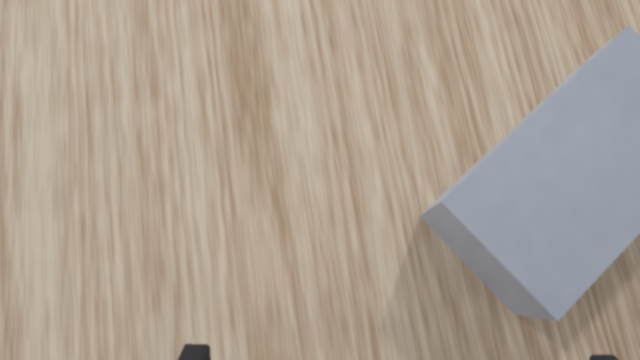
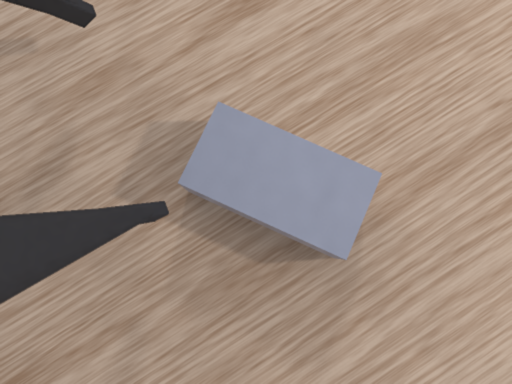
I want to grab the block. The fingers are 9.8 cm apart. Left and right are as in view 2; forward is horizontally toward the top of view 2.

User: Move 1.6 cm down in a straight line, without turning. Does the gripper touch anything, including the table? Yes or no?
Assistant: No
